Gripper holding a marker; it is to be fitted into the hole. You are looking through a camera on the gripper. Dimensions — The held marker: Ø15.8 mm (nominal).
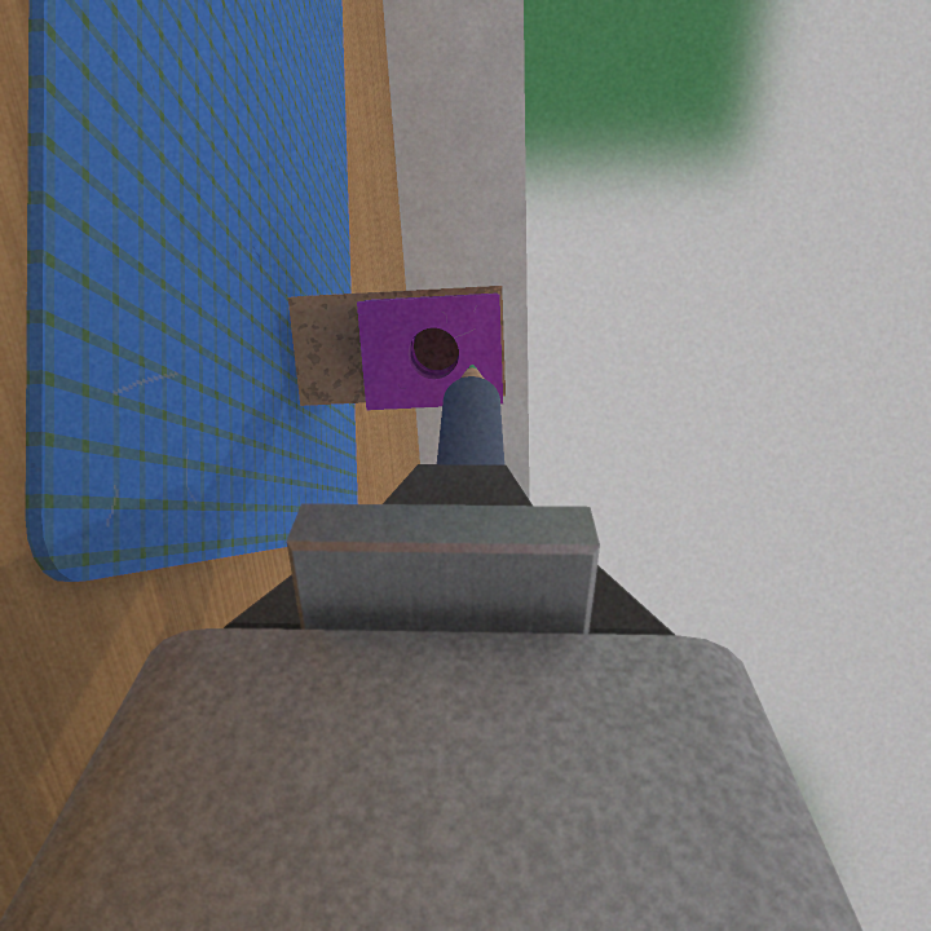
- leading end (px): (472, 367)
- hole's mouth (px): (433, 353)
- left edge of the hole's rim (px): (408, 353)
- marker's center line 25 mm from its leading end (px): (471, 402)
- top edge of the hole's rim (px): (433, 327)
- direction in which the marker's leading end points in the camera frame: [0.03, -0.51, 0.86]
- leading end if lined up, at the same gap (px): (432, 357)
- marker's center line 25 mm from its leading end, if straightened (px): (472, 378)
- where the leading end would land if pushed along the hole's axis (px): (472, 363)
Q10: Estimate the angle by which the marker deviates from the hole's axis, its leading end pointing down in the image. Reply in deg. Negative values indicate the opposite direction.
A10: -15
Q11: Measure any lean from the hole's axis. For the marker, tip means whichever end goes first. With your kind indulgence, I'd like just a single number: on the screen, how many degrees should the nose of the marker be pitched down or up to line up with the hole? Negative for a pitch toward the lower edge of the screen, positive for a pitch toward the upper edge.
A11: -15°
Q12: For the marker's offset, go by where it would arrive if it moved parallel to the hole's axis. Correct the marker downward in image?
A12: No
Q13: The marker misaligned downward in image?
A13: Yes
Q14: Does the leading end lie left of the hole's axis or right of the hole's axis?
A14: right
